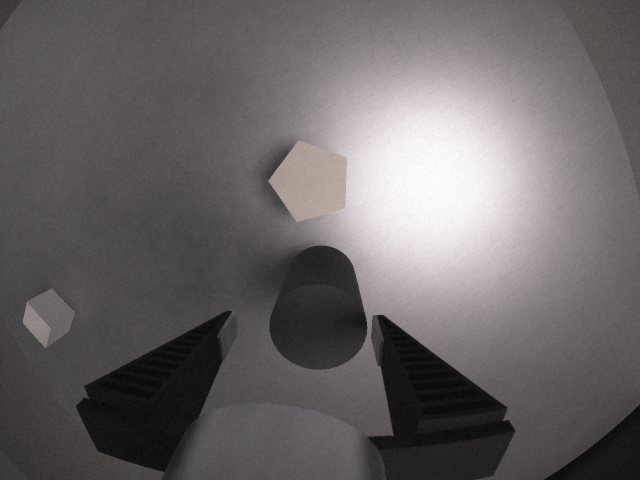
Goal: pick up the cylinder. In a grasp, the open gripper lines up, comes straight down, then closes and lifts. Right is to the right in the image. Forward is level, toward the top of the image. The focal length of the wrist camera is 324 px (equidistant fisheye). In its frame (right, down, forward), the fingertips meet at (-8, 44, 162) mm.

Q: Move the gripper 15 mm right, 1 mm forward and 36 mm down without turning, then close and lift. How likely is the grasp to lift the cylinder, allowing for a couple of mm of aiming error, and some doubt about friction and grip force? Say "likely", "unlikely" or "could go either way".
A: could go either way

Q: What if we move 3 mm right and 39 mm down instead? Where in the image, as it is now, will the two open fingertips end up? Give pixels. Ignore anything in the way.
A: (257, 294) and (368, 297)

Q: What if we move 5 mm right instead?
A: (246, 323) and (381, 326)
